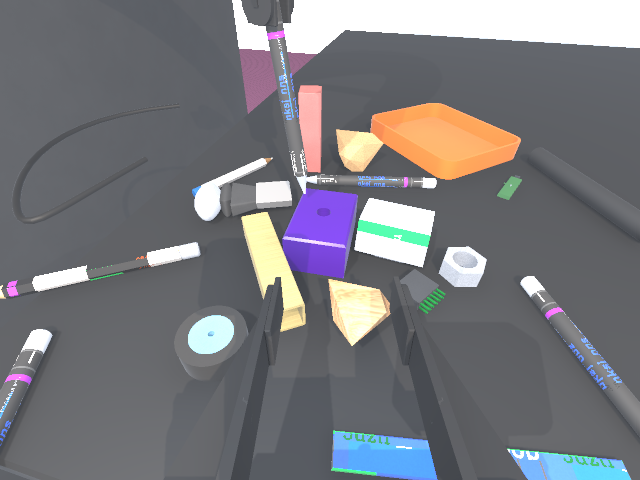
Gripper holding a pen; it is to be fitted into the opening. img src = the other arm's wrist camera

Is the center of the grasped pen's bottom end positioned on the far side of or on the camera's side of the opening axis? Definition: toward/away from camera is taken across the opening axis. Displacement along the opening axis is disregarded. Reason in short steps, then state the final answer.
Bottom at (304, 193), opening at (323, 212)
Gap along the axis ≈ 5.9 mm
Pushed straight in, it lands at (304, 200)
Its miss has a component of 11.6 px away from the camera
Scale that way ≈ 0.8 px/mm
Offset = 11.6 / 0.8 = 14.5 mm
=> Far side
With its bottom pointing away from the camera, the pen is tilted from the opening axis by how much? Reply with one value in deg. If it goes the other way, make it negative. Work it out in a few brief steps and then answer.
Bottom at (304, 193)
50 mm back along its center line: (292, 124)
If it were straight, that would be at (302, 126)
The difference has a component of 2.7 px away from the camera
At about 0.63 px/mm, that's 2.7 / 0.63 = 4.3 mm
Its back end leans asin(4.3 / 50) = 5° that way, so its bottom points towards the camera
=> -5
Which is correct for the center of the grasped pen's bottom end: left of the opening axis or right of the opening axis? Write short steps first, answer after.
Bottom at (304, 193), opening at (323, 212)
Gap along the axis ≈ 5.9 mm
Pushed straight in, it lands at (304, 200)
Its miss has a component of 18.7 px left
Scale that way ≈ 1.38 px/mm
Offset = 18.7 / 1.38 = 13.6 mm
=> Left
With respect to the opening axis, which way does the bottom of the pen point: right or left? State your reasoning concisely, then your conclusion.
Bottom at (304, 193)
50 mm back along its center line: (292, 124)
If it were straight, that would be at (302, 126)
The difference has a component of 10.9 px left
At about 1.58 px/mm, that's 10.9 / 1.58 = 6.9 mm
Its back end leans asin(6.9 / 50) = 8° that way, so its bottom points right
=> Right
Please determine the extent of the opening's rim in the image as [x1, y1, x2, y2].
[316, 207, 330, 216]
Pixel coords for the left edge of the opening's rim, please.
(316, 212)
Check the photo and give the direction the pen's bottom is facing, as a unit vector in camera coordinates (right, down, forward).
[0.13, 0.80, 0.59]
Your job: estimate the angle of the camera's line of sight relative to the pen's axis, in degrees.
62°
